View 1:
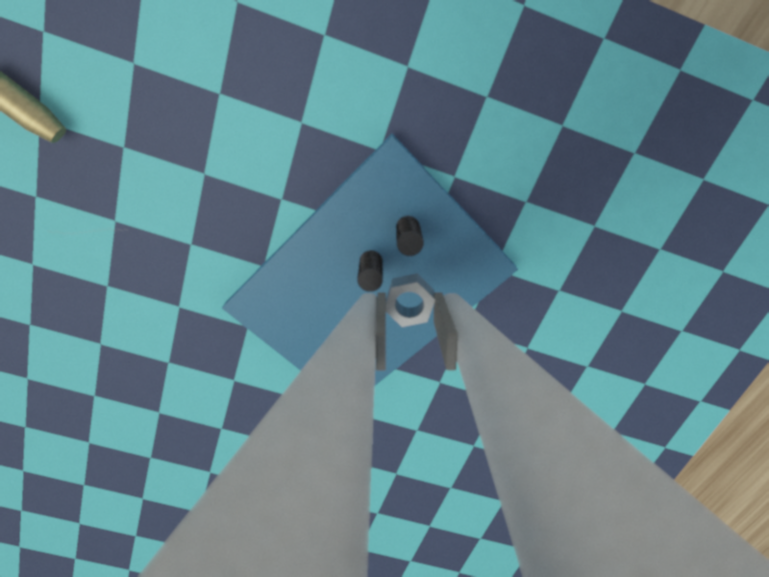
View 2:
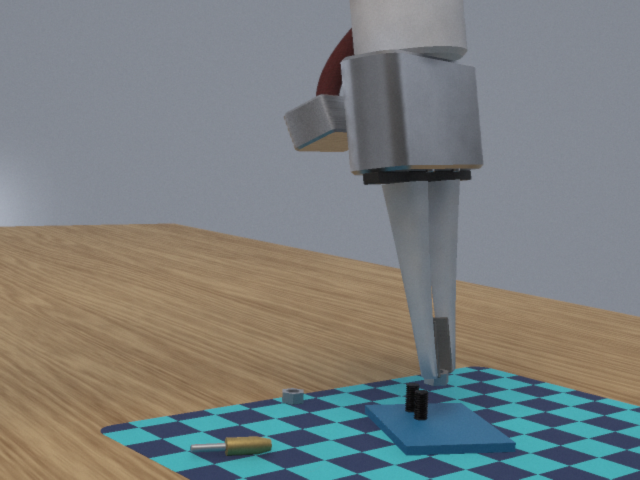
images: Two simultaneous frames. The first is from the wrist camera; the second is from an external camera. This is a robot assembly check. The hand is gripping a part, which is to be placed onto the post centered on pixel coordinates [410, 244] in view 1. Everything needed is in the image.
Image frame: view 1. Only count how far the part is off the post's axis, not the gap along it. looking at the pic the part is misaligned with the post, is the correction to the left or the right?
to the right
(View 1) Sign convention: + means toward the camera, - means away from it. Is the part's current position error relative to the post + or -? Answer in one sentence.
The error is -.
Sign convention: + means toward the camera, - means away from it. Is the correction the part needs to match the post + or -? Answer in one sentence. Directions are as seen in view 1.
The correction is +.
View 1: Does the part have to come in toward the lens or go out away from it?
in
